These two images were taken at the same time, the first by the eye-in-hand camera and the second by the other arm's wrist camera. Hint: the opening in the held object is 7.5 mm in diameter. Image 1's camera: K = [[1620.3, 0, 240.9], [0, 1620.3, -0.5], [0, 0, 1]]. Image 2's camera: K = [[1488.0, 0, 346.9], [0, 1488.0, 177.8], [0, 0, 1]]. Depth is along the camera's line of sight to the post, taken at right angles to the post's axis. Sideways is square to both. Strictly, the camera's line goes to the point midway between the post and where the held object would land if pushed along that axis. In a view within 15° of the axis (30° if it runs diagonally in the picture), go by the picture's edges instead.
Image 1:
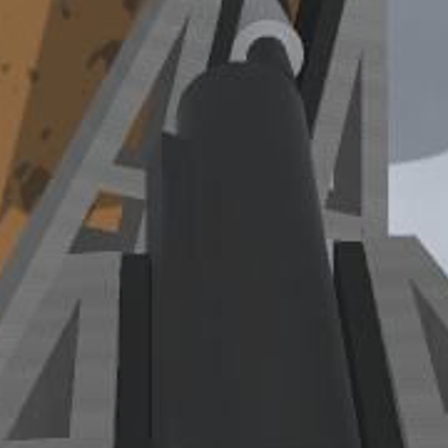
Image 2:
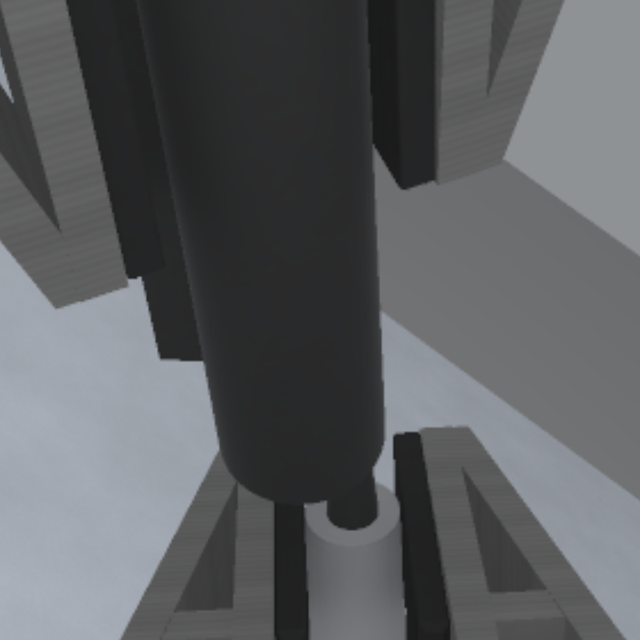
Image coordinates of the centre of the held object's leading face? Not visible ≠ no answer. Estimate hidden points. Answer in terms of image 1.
[240, 115]

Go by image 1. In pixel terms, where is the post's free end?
[283, 82]

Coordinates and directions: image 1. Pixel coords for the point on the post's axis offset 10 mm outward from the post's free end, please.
[306, 119]

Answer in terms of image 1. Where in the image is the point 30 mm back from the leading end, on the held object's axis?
[262, 354]

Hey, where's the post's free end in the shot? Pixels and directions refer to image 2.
[349, 414]

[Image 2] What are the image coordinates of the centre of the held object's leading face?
[302, 434]

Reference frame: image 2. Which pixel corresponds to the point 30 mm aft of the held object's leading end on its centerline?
[260, 71]

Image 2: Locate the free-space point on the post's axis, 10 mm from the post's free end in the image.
[344, 288]

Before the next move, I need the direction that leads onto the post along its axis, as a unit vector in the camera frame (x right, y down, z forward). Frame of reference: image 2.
[0.03, 0.85, 0.53]

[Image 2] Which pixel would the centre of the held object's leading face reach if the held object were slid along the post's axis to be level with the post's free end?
[303, 450]

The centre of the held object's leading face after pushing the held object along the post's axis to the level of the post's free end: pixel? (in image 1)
[237, 111]

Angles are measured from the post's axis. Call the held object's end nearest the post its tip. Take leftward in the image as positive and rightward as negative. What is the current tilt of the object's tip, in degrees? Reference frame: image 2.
-2°

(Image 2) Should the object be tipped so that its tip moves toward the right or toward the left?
Its tip should move toward the left.

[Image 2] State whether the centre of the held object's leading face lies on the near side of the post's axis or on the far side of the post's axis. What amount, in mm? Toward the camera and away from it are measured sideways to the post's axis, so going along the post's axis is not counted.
near side, 3.1 mm

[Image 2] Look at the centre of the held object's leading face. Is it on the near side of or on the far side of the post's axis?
near side

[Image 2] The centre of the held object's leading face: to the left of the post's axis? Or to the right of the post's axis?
left

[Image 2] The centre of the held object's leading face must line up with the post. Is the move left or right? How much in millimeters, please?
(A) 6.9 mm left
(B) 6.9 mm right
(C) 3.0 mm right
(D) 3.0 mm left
C

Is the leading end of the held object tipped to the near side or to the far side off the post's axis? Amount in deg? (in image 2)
far side, 14°

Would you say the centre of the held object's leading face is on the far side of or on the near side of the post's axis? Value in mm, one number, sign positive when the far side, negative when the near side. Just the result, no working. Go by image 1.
0.2

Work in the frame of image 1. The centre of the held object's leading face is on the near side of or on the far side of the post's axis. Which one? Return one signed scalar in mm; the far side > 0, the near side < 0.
0.2

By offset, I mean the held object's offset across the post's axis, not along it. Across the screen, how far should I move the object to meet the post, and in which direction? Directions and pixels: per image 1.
4.3 mm to the right

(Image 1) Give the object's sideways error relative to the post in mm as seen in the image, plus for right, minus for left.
-4.3 mm
